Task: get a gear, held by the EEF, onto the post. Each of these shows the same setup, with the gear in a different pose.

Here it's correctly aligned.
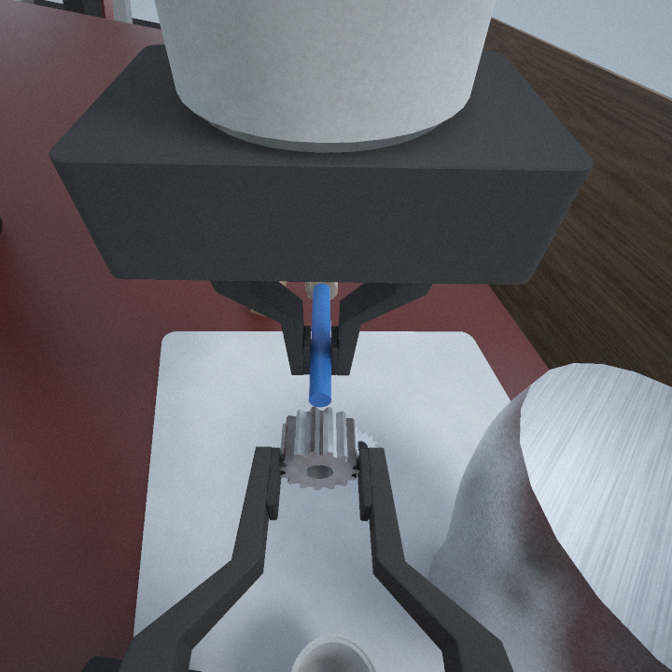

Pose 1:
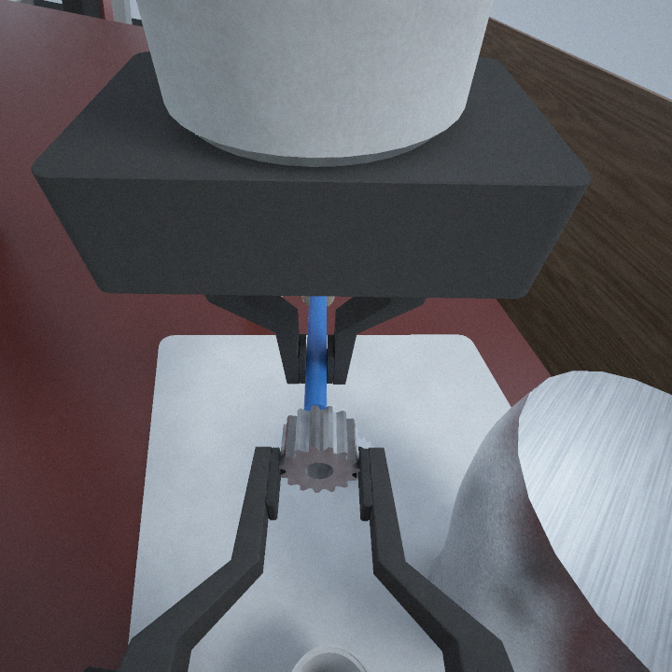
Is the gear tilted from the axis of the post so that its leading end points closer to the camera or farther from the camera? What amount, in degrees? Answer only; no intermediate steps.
Farther, 6 degrees
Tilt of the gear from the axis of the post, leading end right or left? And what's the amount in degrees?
0 degrees
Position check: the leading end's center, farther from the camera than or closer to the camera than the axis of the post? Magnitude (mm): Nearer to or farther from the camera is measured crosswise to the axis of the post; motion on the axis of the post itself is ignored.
0 mm
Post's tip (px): (315,410)
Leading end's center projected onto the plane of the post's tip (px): (320,410)
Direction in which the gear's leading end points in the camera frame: [0.01, -0.62, 0.79]

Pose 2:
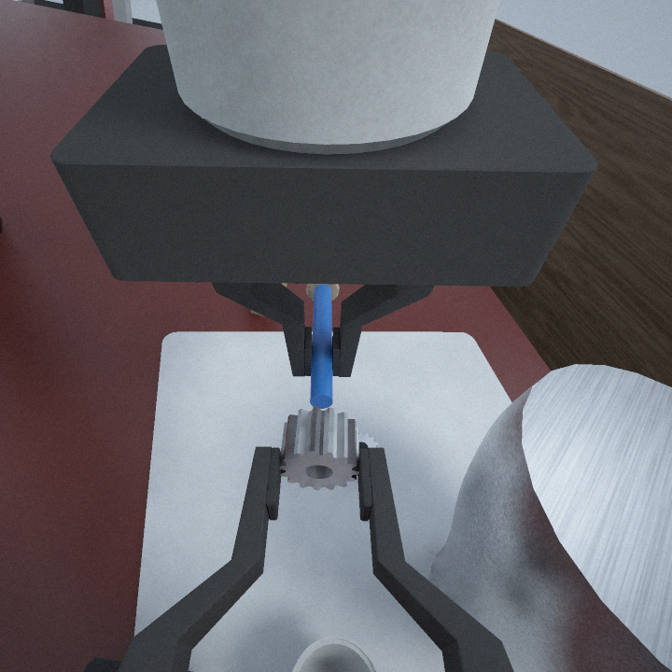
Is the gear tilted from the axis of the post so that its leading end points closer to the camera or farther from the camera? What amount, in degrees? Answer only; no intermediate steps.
0 degrees
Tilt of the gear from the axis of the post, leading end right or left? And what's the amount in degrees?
Right, 2 degrees
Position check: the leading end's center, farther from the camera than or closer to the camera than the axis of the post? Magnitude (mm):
0 mm
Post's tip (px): (321,401)
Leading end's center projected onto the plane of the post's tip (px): (321,401)
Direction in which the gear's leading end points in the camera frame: [0.04, -0.69, 0.72]

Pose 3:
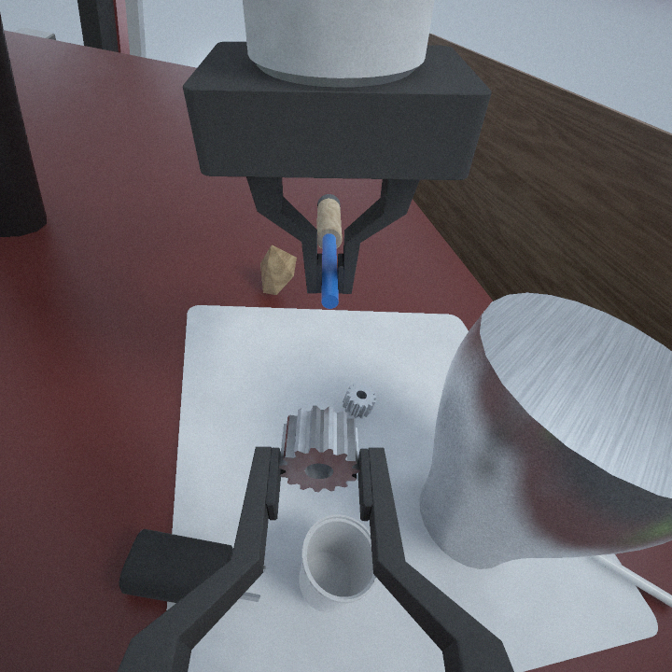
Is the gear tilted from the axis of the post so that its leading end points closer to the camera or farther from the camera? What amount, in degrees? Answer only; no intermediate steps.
0 degrees
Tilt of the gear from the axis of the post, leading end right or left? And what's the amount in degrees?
Right, 1 degree
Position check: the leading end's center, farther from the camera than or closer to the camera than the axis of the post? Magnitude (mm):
0 mm
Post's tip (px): (330,302)
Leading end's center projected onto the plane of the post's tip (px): (322,301)
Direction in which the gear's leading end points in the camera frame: [0.02, -0.64, 0.77]

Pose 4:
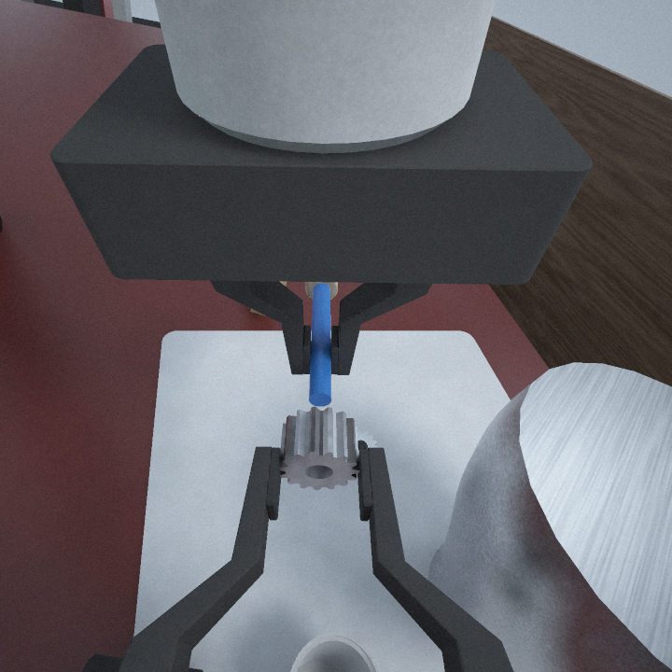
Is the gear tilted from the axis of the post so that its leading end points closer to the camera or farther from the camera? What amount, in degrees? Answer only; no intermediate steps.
0 degrees
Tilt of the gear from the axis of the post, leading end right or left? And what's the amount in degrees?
0 degrees
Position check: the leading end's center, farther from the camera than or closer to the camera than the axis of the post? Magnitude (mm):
0 mm
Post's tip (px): (320,399)
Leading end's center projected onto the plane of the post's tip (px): (320,399)
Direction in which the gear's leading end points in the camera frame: [0.00, -0.69, 0.72]

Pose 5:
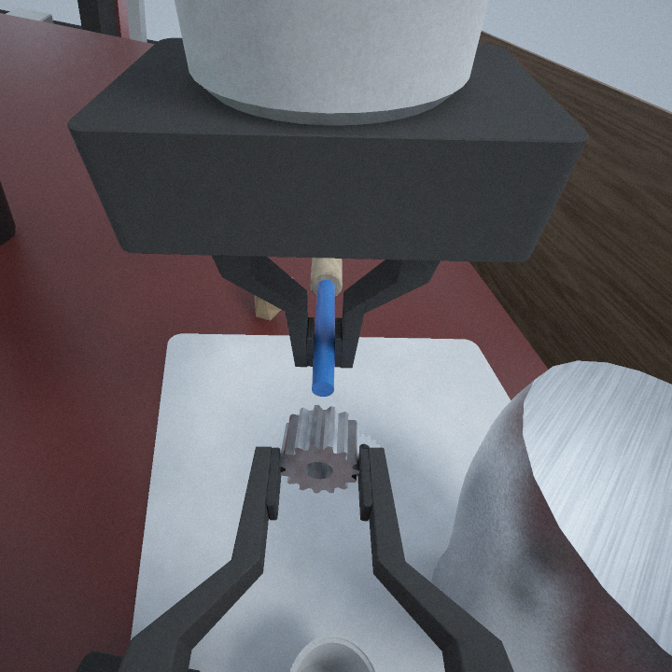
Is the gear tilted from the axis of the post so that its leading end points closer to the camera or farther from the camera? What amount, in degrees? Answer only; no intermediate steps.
Farther, 5 degrees
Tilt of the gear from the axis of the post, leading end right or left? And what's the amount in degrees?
Right, 3 degrees
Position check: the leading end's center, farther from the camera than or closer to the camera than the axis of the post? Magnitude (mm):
Farther, 3 mm
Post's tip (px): (322,389)
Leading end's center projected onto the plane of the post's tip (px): (323,396)
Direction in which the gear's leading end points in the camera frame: [0.06, -0.59, 0.80]

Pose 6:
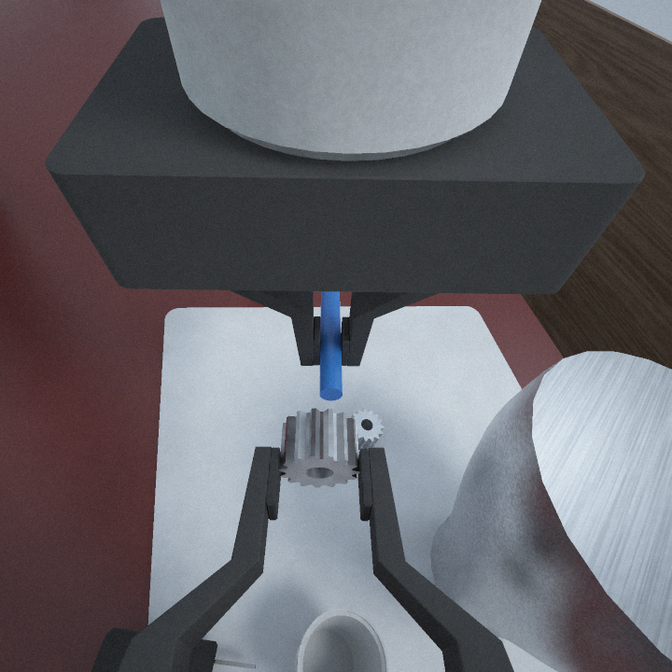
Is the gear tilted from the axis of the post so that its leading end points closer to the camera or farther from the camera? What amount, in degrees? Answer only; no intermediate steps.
0 degrees
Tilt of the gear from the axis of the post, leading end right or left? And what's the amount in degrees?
0 degrees
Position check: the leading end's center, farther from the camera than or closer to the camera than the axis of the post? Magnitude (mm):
Farther, 1 mm
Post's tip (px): (331,394)
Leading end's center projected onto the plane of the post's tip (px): (320,396)
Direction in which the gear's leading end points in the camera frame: [0.00, -0.75, 0.66]

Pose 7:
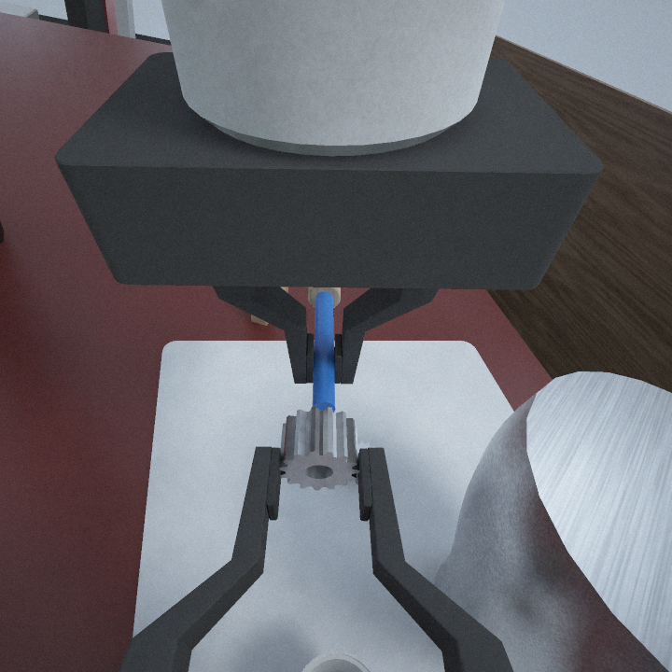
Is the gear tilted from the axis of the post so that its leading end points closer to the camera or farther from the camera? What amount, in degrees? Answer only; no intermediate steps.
Closer, 1 degree
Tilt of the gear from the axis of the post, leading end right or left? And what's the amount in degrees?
0 degrees
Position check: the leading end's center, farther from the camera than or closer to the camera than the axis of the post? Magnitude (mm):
0 mm
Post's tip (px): (323,409)
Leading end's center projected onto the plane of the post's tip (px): (319,408)
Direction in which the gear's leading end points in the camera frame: [0.00, -0.69, 0.72]
